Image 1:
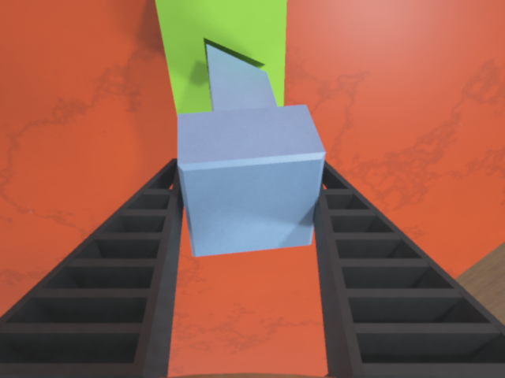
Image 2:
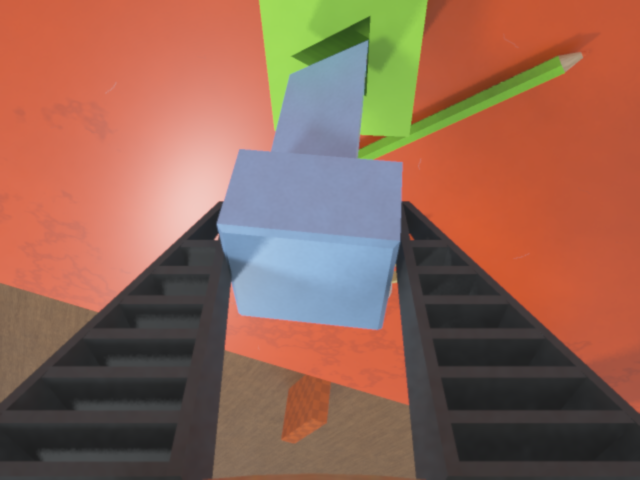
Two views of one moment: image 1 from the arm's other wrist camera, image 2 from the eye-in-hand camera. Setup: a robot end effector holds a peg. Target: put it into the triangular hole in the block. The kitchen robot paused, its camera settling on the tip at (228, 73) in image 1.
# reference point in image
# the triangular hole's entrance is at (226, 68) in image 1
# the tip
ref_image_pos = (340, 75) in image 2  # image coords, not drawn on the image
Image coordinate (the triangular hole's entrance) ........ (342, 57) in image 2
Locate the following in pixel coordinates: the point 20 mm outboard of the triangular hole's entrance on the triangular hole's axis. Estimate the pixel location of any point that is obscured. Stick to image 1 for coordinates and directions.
(231, 99)
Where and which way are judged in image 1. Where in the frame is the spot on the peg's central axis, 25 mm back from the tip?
(235, 113)
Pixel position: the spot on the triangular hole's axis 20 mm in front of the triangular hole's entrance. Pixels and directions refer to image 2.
(335, 103)
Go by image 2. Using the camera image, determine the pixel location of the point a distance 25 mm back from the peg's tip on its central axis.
(330, 139)
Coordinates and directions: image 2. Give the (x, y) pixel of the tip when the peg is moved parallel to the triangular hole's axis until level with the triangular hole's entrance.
(341, 62)
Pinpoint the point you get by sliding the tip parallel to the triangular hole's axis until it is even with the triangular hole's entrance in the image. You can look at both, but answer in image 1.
(226, 64)
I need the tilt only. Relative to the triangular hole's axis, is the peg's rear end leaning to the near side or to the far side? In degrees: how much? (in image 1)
2° to the near side
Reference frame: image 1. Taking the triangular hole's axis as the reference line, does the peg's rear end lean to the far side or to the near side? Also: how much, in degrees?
2° to the near side
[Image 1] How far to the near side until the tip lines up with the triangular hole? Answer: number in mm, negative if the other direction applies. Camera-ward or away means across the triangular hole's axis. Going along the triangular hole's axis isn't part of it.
-1.4
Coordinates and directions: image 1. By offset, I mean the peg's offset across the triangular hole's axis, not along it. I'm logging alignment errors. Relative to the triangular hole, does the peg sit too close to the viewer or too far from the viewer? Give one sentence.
It sits too close to the viewer.
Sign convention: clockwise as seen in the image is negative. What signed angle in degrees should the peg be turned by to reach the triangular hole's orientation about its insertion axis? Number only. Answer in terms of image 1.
2
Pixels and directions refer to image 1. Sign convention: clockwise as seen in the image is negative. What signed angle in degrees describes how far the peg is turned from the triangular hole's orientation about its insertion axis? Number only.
-2
